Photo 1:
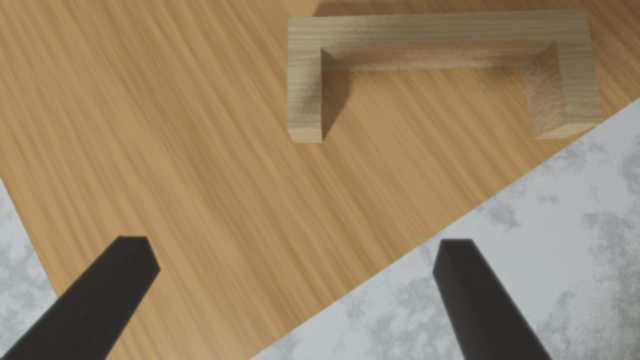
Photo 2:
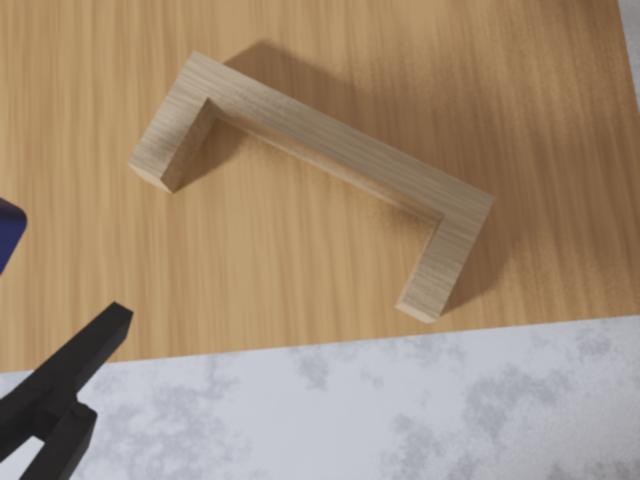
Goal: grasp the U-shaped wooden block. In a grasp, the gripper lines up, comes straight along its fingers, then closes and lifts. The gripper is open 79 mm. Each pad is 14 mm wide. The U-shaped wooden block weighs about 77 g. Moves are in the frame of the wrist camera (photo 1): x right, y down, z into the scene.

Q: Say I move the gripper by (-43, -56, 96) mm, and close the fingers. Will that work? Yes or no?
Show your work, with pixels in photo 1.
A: Open fingertips: (170, 121) and (301, 121)
Their height above the table: 10 mm
Way in: a finger hits the U-shaped wooden block at (298, 128).
Answer: No
